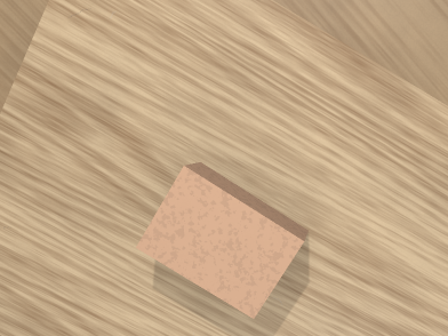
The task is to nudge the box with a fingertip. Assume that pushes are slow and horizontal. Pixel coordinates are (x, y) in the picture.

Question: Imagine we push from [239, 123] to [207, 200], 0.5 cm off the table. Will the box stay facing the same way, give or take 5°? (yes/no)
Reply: no
